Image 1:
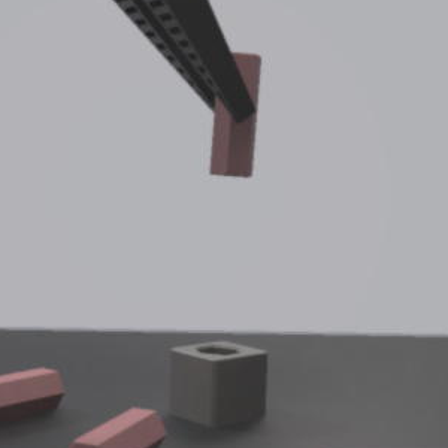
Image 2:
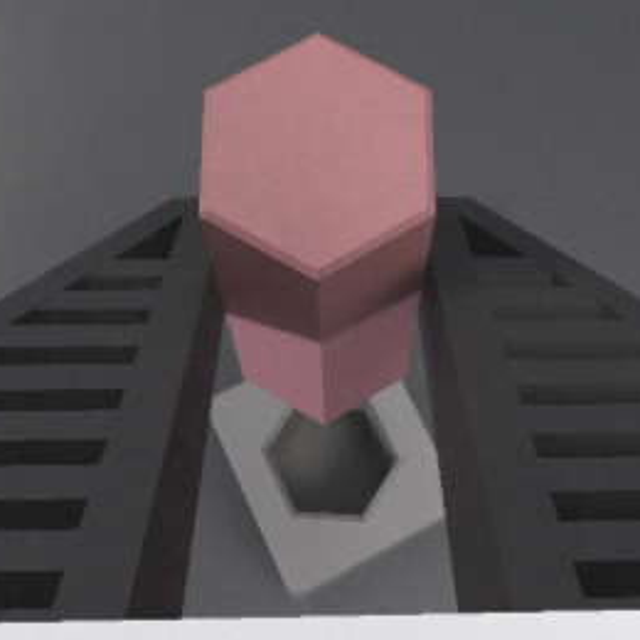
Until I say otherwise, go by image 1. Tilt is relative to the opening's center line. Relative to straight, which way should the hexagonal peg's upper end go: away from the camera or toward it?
Its upper end should go toward the camera.
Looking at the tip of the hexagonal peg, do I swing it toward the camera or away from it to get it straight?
Away
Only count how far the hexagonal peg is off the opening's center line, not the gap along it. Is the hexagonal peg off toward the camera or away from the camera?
away from the camera
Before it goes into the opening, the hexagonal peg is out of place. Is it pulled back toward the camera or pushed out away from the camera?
Pushed out
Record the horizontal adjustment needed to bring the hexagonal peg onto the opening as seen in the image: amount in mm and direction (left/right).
2.6 mm left
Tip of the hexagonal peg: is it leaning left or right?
Left.
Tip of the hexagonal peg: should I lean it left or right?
Right.
